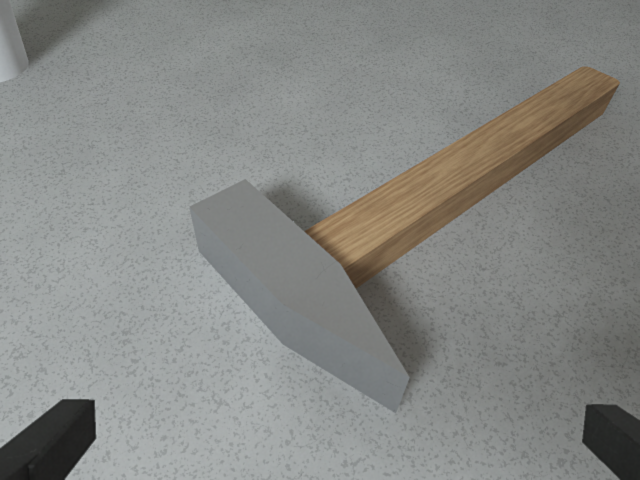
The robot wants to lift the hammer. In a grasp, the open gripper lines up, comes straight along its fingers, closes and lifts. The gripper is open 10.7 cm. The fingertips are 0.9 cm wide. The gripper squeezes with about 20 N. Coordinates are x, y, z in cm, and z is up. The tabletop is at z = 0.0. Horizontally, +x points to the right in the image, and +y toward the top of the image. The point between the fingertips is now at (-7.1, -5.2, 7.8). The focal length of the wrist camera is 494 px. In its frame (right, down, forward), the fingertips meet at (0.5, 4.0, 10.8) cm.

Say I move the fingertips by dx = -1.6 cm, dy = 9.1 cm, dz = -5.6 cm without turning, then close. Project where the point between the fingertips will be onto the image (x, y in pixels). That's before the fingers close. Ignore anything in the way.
(288, 261)

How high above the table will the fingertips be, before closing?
2.2 cm

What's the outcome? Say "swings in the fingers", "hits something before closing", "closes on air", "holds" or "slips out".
slips out

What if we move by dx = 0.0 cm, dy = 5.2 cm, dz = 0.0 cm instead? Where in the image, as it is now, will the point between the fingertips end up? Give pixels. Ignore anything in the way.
(338, 242)

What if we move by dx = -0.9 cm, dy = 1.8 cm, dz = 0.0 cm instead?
(305, 347)

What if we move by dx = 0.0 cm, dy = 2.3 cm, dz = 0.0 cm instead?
(341, 330)

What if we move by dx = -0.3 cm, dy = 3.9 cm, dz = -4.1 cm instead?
(322, 353)

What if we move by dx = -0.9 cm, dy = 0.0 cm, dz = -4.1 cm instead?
(300, 477)

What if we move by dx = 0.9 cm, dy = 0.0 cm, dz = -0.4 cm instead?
(381, 429)
